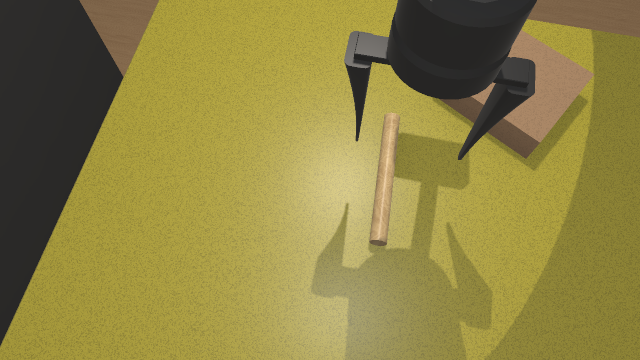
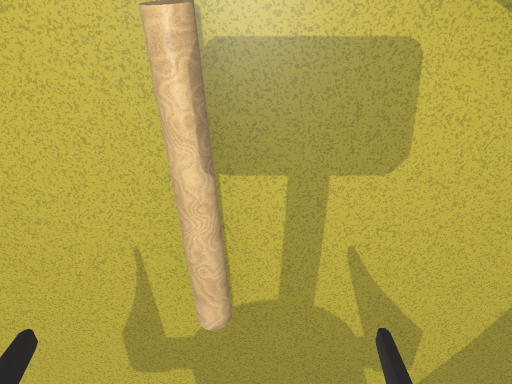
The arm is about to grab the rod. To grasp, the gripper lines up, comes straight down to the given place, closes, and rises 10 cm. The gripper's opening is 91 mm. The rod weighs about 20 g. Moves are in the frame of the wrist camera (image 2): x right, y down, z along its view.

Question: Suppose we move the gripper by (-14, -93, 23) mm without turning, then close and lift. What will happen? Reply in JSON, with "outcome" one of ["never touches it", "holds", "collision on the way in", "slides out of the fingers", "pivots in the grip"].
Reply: {"outcome": "holds"}
